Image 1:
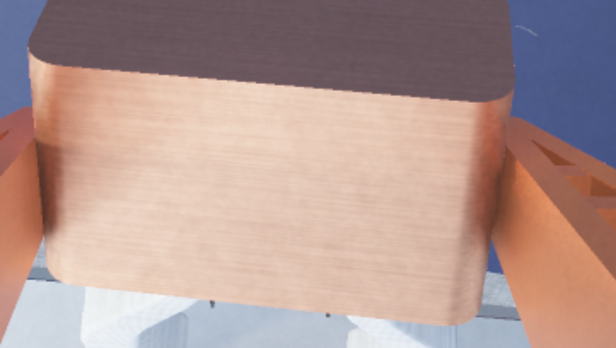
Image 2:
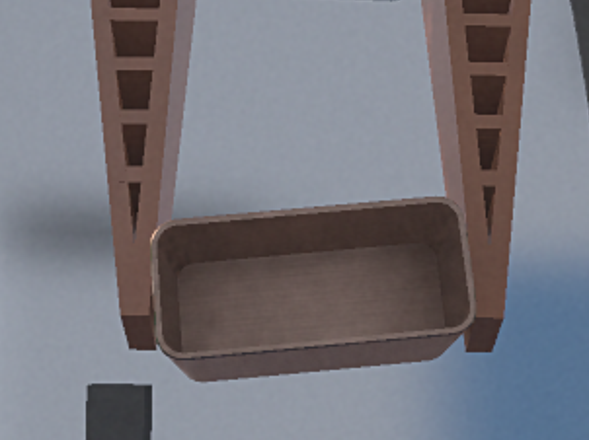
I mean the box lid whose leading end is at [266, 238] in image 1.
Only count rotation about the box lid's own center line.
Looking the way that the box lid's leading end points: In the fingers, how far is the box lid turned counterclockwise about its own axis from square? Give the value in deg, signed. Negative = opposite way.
-6
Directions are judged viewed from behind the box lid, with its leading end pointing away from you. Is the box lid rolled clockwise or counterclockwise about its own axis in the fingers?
clockwise
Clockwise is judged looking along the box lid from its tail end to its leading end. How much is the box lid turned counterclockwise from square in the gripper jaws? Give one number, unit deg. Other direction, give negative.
-6
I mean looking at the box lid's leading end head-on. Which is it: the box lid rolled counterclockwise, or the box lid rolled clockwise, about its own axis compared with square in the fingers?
counterclockwise
